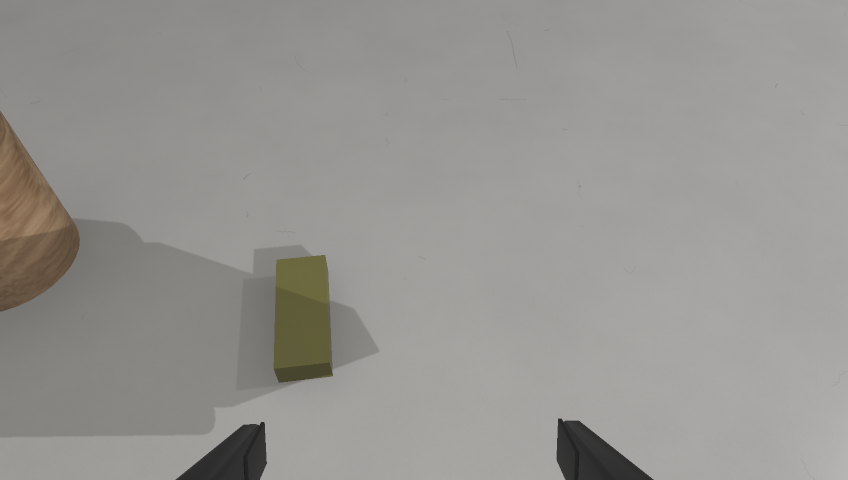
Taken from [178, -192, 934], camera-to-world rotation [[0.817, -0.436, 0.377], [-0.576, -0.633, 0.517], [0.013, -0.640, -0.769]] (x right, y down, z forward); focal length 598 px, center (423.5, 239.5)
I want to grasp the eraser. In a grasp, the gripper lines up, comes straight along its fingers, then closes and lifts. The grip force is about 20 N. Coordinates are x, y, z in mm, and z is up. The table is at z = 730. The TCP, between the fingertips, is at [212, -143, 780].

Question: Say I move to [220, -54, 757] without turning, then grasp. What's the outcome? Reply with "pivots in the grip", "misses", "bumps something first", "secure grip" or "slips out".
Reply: misses
